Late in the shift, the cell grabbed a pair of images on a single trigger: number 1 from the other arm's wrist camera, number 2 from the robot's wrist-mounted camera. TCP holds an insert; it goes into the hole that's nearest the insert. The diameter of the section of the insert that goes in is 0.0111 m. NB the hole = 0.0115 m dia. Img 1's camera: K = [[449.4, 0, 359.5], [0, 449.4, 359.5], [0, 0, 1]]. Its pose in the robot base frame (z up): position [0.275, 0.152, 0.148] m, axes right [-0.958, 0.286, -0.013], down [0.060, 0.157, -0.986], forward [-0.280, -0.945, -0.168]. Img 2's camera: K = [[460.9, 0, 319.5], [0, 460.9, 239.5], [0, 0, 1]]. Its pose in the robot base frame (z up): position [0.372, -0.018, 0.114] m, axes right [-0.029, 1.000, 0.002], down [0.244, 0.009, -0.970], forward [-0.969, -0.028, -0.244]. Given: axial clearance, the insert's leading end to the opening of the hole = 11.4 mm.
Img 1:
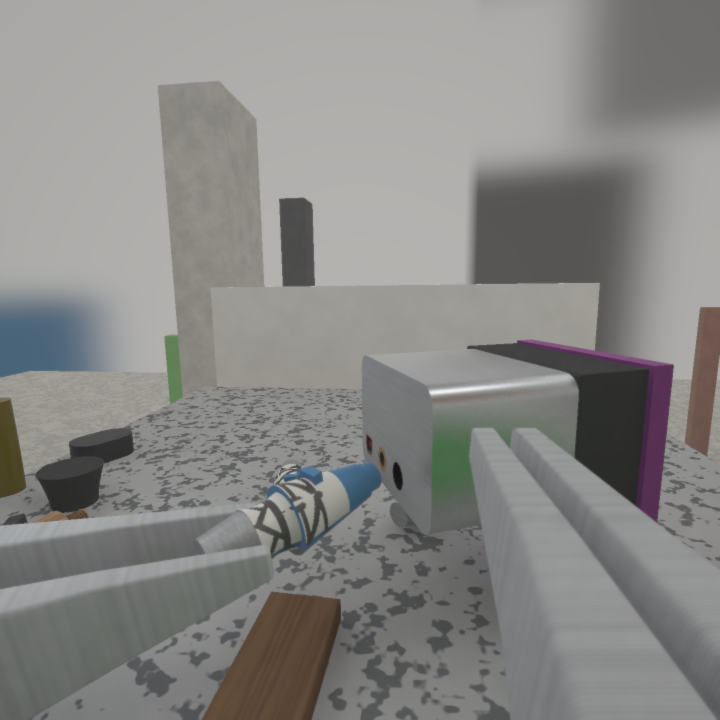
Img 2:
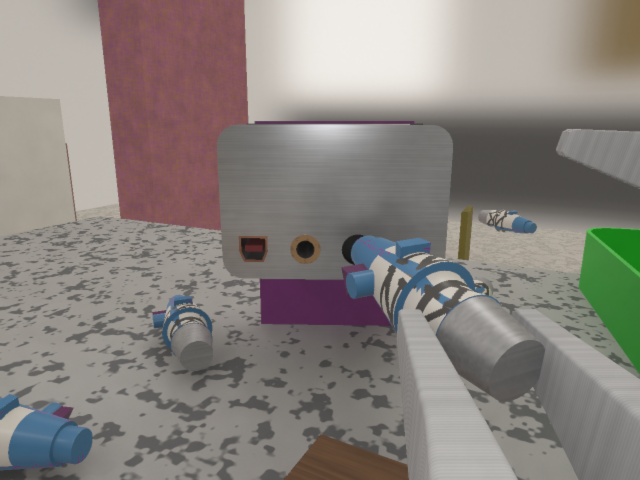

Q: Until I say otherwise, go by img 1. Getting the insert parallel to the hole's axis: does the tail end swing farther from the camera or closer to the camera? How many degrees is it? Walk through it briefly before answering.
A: If it were straight, the insert would be seen about 74° from end-on
It's seen about 56° from end-on
Its tail end leans 74 - 56 = 18° closer to the camera, so its tip points farther from the camera
Final answer: 18° farther

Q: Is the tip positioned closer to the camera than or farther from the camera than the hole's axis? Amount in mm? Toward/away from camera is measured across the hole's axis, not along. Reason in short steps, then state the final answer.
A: Img 1: tip at (372, 474), hole at (397, 476)
Img 2: tip at (365, 250), hole at (357, 249)
Let g be the gap along the axis, d the offset away from img 1's camera, and s the offset downward in img 1
s ≈ -1.8 mm
In img 1 it looks 9.7 mm out along the axis: 0.94 g + 0.33 d = 9.7
In img 2 it looks 2.5 mm across the axis (right is positive): -0.97 d + 0.24 s = 2.5
Solving: g = 11.4 mm, d = -3.0 mm
Final answer: 3.0 mm closer

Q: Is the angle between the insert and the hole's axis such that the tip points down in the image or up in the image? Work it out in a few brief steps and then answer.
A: Tip at (372, 474)
50 mm back along its center line: (259, 534)
If it were straight, that would be at (241, 493)
The difference has a component of 41.5 px down in the image
At about 3.03 px/mm, that's 41.5 / 3.03 = 13.7 mm
Its tail end leans asin(13.7 / 50) = 16° that way, so its tip points up in the image
Final answer: up
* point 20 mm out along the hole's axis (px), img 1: (350, 482)
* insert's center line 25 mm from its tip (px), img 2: (404, 281)
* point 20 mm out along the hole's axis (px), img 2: (360, 266)
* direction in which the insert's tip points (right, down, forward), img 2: [-0.37, -0.34, 0.87]
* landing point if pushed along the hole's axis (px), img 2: (363, 242)
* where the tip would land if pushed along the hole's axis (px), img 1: (399, 471)
